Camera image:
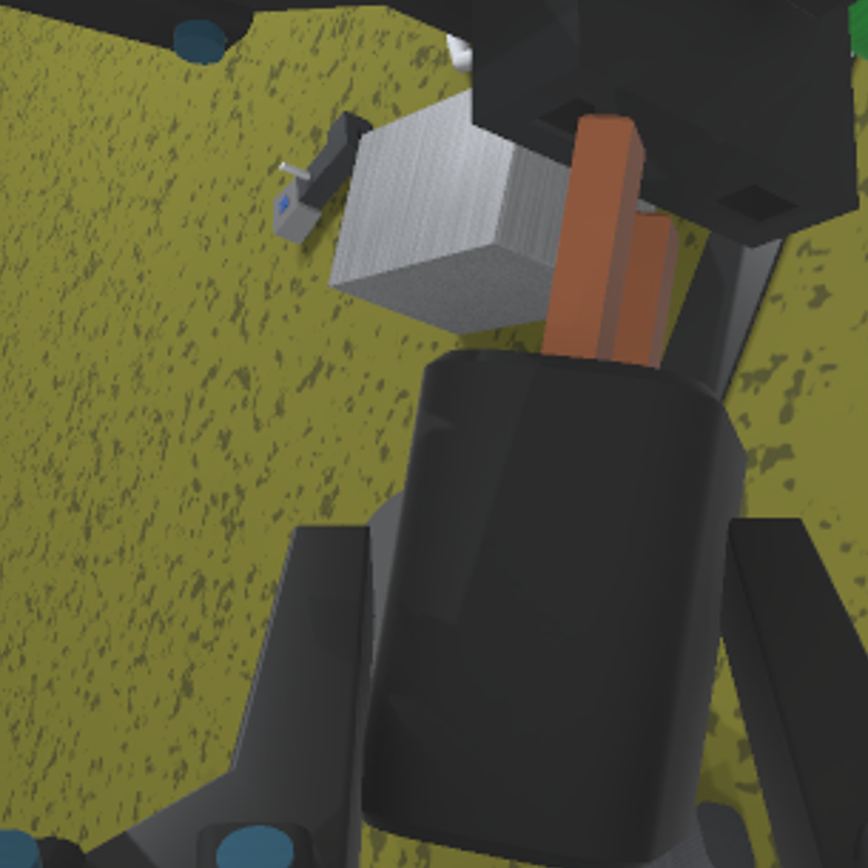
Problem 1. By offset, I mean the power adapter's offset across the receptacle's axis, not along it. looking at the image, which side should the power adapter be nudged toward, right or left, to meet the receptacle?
right
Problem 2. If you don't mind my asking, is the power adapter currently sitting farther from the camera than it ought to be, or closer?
closer
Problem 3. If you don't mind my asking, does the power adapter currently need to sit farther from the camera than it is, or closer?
farther
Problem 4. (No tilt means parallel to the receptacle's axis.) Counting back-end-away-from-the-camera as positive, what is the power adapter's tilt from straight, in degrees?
7 degrees
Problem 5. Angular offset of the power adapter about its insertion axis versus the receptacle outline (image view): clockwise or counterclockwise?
clockwise
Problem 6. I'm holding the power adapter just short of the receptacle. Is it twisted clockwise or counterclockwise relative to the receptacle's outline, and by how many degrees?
Clockwise, 34 degrees.
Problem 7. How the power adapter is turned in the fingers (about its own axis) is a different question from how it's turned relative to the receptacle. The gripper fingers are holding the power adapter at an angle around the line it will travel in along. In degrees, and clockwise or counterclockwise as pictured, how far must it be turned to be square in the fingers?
15 degrees, clockwise
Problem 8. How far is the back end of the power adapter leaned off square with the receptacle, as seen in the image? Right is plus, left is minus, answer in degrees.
-10°
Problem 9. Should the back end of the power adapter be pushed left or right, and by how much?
Right, 10°
